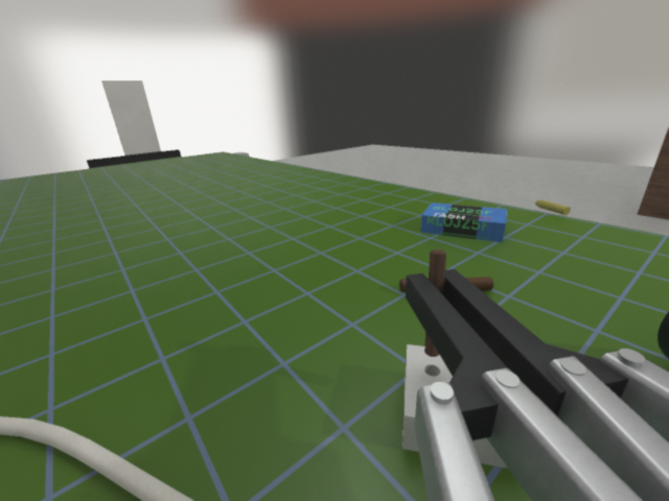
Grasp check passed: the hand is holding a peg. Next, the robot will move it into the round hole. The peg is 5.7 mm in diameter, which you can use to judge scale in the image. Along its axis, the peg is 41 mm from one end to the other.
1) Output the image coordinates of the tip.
[432, 354]
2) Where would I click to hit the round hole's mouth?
[432, 370]
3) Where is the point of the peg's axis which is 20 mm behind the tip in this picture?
[434, 305]
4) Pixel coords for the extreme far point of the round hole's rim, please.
[432, 364]
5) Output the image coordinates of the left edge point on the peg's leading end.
[426, 353]
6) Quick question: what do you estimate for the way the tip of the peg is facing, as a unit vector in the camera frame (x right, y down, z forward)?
[0.01, 0.98, 0.22]
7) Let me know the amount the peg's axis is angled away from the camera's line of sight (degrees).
60
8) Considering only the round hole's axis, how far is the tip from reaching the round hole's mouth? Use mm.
6.9 mm
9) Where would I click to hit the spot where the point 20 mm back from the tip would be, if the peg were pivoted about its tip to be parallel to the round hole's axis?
[436, 311]
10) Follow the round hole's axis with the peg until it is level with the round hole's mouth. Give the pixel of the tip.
[430, 367]
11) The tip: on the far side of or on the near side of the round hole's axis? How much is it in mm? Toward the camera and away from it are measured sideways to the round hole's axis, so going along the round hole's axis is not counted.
1.2 mm to the far side
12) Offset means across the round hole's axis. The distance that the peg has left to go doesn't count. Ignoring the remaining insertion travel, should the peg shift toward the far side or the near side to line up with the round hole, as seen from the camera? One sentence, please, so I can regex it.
It should shift toward the near side.
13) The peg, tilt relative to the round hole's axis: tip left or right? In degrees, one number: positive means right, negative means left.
2
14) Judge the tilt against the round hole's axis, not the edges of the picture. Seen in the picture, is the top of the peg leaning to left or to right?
left
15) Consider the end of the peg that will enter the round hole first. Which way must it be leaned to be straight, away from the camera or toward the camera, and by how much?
Away from the camera, 12°
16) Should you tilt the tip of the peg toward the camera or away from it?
away
